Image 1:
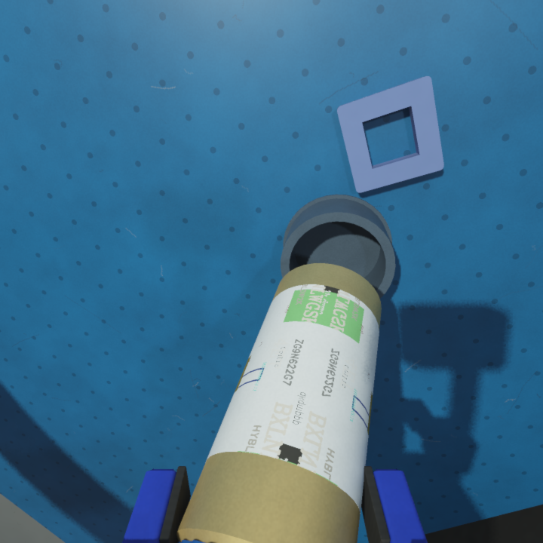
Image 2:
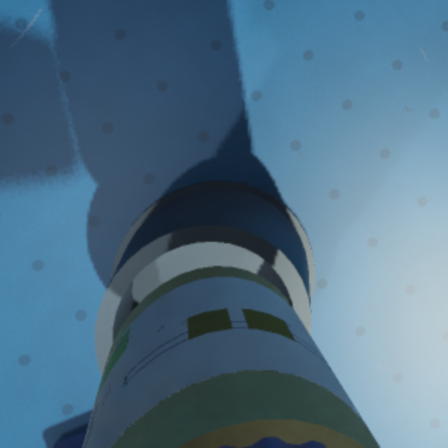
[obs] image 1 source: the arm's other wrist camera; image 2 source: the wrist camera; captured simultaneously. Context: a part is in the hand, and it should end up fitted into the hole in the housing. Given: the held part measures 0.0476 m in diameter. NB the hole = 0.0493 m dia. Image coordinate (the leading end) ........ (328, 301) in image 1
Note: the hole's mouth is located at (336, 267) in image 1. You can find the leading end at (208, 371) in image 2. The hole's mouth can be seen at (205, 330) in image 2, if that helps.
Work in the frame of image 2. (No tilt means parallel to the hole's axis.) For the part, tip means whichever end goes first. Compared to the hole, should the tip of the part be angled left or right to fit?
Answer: Right.
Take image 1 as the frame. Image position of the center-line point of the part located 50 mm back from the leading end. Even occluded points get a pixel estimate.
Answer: (303, 396)
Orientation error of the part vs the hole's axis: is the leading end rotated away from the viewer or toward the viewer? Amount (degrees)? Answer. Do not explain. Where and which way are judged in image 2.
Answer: away, 17°
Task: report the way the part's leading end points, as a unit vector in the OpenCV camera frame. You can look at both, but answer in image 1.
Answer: [0.28, -0.64, 0.72]
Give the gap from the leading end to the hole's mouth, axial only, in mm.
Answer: 27.0 mm
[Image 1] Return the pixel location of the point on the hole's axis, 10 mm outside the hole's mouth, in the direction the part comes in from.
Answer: (336, 275)
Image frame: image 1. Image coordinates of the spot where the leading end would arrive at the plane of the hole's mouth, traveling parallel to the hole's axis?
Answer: (328, 275)
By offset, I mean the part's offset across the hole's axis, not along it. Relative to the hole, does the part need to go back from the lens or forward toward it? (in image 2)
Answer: Back from the lens, 5.7 mm.
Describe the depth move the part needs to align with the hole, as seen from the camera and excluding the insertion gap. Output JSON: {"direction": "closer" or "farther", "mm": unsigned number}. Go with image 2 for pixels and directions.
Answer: {"direction": "farther", "mm": 5.7}
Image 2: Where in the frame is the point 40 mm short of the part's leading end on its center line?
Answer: (217, 439)
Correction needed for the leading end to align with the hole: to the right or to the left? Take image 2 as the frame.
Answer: left
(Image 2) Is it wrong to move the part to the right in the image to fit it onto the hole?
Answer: Yes
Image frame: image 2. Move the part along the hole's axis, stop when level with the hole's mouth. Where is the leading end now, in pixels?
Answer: (218, 310)
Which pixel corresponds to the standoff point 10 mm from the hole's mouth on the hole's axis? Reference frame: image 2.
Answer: (200, 352)
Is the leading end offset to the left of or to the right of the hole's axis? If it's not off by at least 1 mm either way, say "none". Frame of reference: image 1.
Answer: left
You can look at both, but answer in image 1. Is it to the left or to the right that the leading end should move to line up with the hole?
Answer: right
